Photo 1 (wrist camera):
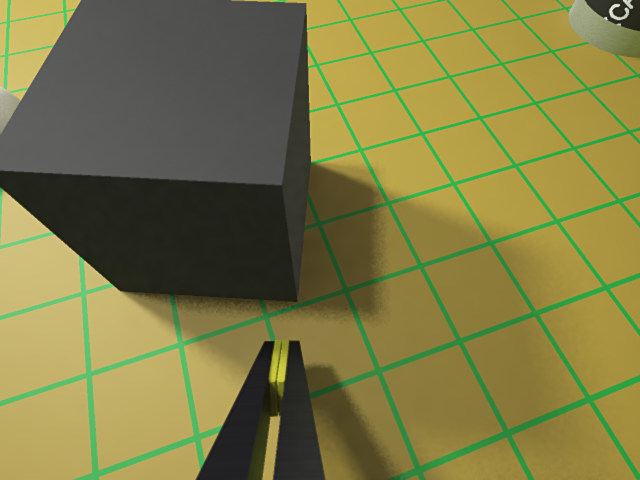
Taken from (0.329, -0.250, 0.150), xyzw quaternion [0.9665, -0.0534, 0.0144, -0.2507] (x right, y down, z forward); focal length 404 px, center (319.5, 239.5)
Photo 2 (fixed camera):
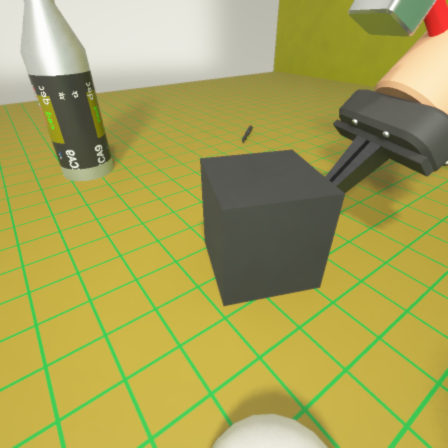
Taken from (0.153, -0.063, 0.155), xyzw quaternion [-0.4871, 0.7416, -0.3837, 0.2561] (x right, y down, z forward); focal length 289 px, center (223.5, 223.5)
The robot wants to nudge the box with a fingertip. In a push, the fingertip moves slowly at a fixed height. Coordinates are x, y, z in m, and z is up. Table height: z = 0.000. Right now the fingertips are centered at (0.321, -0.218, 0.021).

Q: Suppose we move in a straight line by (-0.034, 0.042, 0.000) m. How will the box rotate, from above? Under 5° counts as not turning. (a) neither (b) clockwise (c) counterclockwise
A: b

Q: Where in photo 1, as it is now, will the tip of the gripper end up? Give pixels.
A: (180, 249)

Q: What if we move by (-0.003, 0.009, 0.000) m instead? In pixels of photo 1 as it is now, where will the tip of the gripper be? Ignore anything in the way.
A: (272, 328)

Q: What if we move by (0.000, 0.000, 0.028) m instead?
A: (274, 329)
